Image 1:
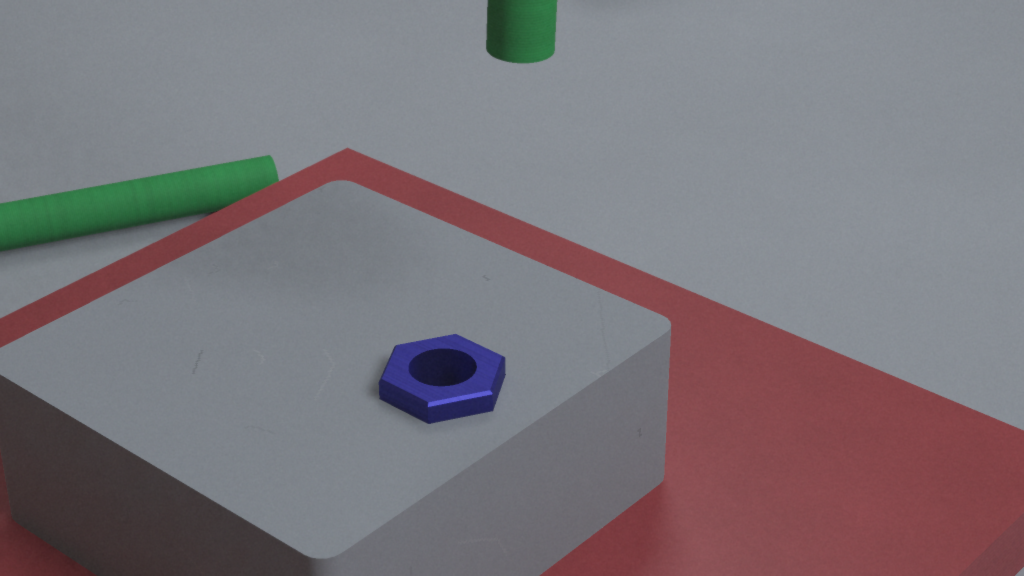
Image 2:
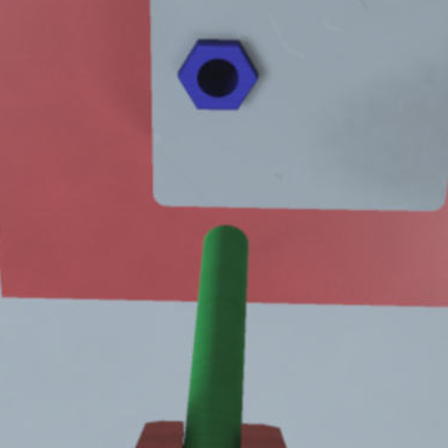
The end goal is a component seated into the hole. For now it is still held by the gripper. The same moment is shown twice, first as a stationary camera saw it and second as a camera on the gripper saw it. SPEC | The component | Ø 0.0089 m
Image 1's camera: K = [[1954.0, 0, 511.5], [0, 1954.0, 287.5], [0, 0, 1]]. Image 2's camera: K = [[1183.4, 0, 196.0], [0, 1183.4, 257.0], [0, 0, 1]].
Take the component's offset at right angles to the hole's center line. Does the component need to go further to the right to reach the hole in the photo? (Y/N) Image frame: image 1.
N
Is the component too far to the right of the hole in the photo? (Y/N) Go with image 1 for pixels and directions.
Y
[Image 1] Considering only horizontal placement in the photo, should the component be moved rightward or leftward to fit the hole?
It should be moved leftward.
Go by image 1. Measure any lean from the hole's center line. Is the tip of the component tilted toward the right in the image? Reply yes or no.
no
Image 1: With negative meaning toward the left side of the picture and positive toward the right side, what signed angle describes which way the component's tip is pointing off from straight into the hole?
-2°
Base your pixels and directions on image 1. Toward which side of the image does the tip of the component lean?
Left
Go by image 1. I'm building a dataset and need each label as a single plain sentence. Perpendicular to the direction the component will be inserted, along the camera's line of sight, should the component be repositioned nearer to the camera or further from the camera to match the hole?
It should be repositioned nearer to the camera.
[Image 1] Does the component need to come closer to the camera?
Yes.
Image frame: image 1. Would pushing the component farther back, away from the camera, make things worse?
Yes
